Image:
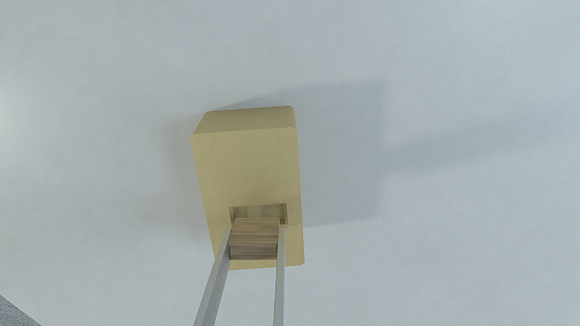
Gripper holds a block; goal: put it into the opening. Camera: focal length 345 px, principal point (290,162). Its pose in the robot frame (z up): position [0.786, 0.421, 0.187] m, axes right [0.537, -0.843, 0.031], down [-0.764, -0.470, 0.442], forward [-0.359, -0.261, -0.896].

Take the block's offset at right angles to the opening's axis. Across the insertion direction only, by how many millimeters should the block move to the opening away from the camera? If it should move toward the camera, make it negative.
-2.7 mm
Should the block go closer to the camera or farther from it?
Closer
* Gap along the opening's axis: 2.6 mm
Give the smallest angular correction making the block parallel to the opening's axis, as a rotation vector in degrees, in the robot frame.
[4, -4, 0]
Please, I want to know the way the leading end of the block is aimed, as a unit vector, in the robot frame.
[-0.07, -0.08, -0.99]
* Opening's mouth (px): (259,217)
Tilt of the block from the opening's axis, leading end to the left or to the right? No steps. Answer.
Right
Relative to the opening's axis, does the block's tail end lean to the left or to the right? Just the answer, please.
Left
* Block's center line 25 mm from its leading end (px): (253,252)
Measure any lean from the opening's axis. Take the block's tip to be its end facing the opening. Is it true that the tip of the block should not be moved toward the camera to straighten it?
No
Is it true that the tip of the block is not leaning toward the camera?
Yes
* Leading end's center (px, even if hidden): (257,224)
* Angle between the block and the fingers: 0°
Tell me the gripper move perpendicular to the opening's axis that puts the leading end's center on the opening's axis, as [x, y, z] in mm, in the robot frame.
[2.5, 1.0, 0.0]
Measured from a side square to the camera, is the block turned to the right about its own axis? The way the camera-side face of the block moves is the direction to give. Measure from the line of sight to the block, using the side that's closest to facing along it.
No
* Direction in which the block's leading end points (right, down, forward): [0.00, -0.35, 0.94]
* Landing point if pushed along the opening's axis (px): (258,221)
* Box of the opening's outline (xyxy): [231, 205, 285, 229]
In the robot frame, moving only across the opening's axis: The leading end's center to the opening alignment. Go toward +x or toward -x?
+x
